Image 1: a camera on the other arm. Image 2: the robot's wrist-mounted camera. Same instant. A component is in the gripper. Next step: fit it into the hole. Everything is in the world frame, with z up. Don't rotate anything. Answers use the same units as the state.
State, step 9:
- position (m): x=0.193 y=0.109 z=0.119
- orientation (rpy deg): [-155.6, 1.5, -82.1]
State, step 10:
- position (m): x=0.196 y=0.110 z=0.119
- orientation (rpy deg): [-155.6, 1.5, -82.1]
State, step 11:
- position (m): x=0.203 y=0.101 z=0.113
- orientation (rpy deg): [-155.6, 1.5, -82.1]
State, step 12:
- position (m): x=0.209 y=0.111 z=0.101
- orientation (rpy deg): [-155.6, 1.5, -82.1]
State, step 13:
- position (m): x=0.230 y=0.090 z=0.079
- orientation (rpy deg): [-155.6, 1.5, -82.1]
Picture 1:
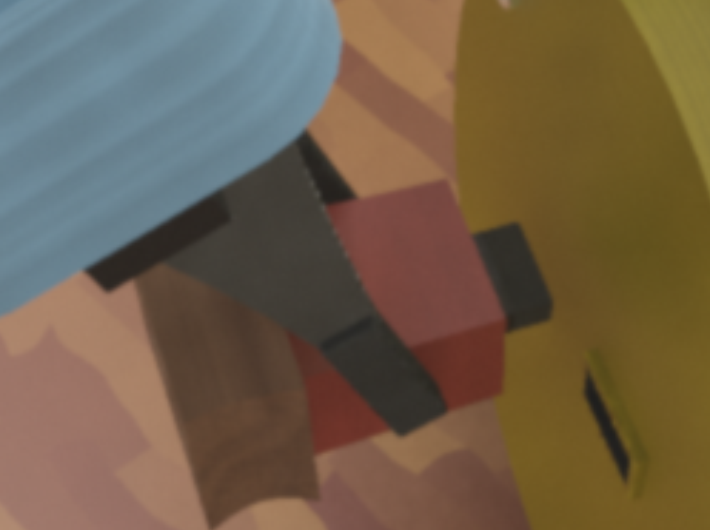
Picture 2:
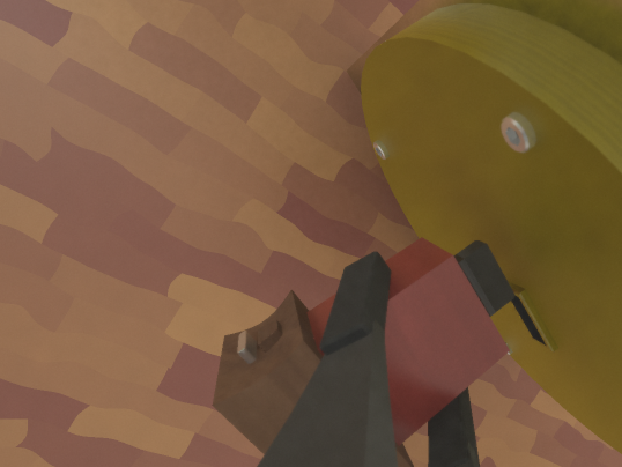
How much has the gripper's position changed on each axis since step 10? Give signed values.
x=0.034 y=-0.020 z=-0.040
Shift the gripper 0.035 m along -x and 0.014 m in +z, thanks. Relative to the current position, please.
x=-0.035 y=0.000 z=0.014
